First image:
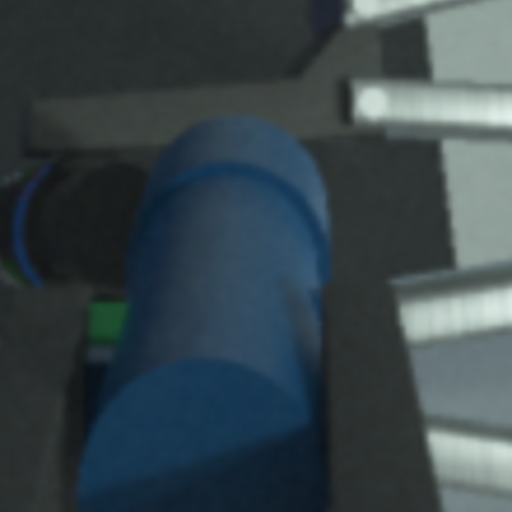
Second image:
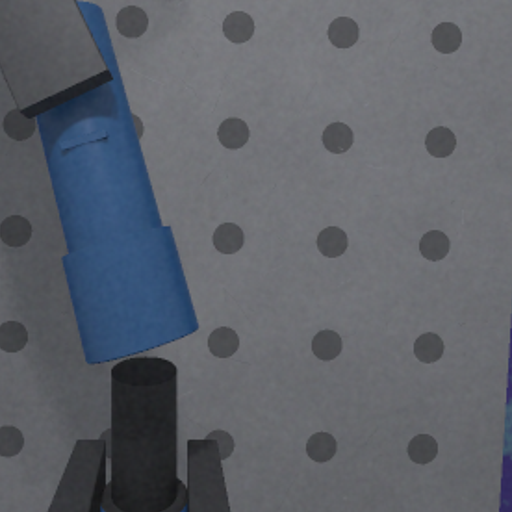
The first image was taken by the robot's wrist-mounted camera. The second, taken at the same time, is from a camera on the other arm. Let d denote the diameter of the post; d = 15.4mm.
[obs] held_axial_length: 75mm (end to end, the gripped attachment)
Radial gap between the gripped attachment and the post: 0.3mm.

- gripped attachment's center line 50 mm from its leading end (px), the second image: (85,122)
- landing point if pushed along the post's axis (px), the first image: (216,213)
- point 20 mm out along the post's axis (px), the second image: (144,285)
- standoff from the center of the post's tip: 11.5 mm
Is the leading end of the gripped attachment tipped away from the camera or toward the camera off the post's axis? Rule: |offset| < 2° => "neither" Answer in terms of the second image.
toward
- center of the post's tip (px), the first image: (119,224)
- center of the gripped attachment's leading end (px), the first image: (234,212)
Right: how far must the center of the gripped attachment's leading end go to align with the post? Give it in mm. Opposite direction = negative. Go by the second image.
0.1
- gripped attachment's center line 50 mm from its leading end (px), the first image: (216,368)
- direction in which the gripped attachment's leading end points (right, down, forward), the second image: [0.28, 0.93, -0.24]
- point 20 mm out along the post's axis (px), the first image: (144,224)
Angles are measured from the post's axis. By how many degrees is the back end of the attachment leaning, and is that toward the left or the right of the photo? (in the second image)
15°, toward the left.
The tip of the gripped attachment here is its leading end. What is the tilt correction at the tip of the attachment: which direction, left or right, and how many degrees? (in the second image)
Left, 15°
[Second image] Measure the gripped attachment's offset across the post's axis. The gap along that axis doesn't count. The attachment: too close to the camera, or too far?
Too close
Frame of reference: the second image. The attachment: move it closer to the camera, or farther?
Farther
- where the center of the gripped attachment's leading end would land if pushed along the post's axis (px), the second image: (143,399)
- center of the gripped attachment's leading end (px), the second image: (143,345)
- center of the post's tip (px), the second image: (144,370)
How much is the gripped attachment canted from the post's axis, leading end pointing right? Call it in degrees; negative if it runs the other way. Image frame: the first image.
14
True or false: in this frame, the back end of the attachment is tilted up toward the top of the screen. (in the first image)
False
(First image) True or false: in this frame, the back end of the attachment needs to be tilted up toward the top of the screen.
True
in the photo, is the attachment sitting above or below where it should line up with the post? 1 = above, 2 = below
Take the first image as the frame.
1
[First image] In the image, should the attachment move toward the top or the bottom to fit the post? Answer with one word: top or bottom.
bottom
